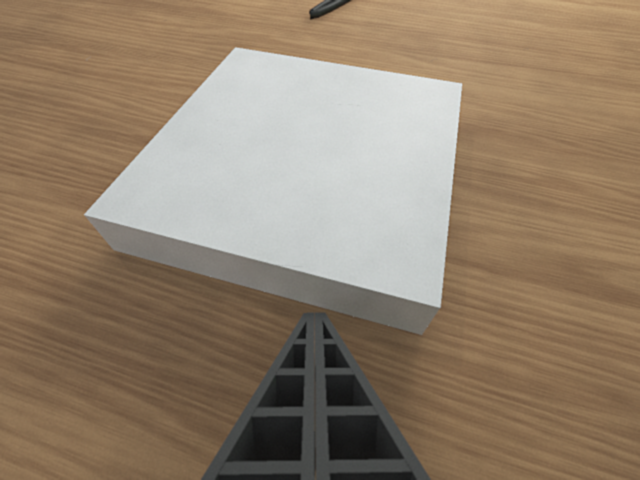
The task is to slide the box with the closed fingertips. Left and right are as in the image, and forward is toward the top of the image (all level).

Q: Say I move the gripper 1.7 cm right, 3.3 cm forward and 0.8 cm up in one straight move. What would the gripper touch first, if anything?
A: The box

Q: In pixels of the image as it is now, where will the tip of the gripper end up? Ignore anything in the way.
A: (361, 239)

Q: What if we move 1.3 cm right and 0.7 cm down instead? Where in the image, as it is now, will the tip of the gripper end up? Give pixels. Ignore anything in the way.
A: (353, 341)

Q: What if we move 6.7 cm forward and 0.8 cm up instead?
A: (316, 174)
